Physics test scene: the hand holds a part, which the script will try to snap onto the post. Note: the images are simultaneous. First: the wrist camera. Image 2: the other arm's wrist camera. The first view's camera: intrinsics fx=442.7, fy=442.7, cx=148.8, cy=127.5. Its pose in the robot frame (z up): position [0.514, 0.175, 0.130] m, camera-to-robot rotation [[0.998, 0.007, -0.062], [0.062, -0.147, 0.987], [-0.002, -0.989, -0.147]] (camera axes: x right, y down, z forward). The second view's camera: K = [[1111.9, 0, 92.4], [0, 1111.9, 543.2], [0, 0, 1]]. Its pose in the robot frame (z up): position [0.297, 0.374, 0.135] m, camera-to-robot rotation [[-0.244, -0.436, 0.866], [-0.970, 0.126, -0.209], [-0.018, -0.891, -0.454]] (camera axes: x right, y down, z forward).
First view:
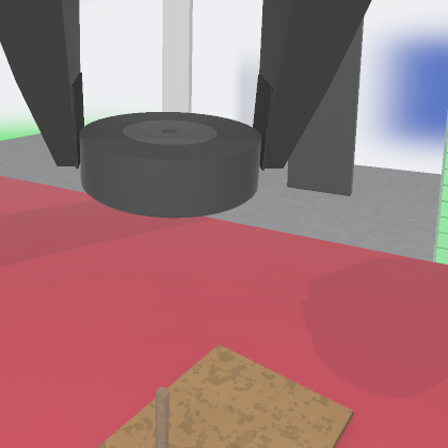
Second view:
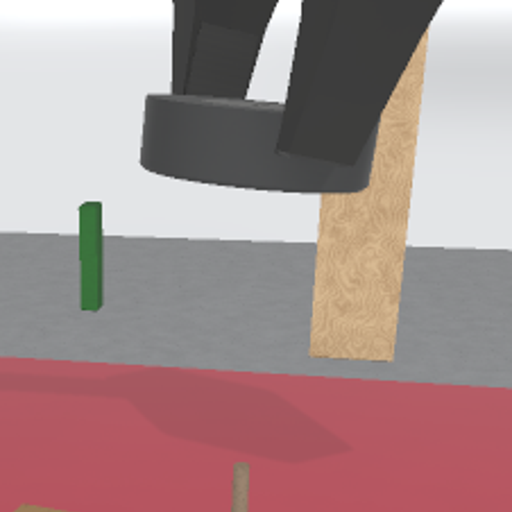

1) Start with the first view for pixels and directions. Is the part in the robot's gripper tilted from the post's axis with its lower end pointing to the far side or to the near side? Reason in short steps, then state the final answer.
If it were straight, the part would be seen about 75° from end-on
It's seen about 69° from end-on
Its rear end leans 75 - 69 = 6° to the near side, so its lower end points to the far side
Final answer: far side
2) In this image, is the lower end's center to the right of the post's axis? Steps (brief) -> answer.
Lower end at (168, 180), post at (162, 391)
Gap along the axis ≈ 61.5 mm
Pushed straight on, it lands at (167, 392)
Its miss has a component of 5.3 px right
Scale that way ≈ 3.55 px/mm
Offset = 5.3 / 3.55 = 1.5 mm
Final answer: yes
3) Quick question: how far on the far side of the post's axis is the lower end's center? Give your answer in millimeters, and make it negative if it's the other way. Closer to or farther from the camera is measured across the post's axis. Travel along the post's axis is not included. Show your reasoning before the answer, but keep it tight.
The first view: lower end at (168, 180), post at (162, 391)
The second view: lower end at (252, 177), post at (241, 465)
Let g be the gap along the axis, d the offset away from the first view's camera, and s the offset to the right in the first view
s ≈ 1.5 mm
In the first view it looks 47.5 mm out along the axis: 0.77 g + 0.63 d = 47.5
In the second view it looks -0.5 mm across the axis (right is positive): -0.92 d - 0.4 s = -0.5
Solving: g = 61.8 mm, d = -0.1 mm
Final answer: -0.1
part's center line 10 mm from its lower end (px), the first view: (169, 143)
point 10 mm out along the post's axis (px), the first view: (162, 359)
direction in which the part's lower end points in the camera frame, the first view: [-0.01, 0.97, 0.25]
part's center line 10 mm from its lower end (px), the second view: (259, 123)
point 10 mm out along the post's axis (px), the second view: (243, 423)
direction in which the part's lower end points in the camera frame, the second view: [-0.08, 0.91, 0.41]
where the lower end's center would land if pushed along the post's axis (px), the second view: (239, 462)
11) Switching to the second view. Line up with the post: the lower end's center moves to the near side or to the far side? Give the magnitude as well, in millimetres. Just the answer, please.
near side, 1.4 mm
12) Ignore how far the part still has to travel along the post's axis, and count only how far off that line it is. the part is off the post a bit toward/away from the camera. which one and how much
away, 1.4 mm
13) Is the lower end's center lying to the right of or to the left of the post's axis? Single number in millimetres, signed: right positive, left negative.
-0.5
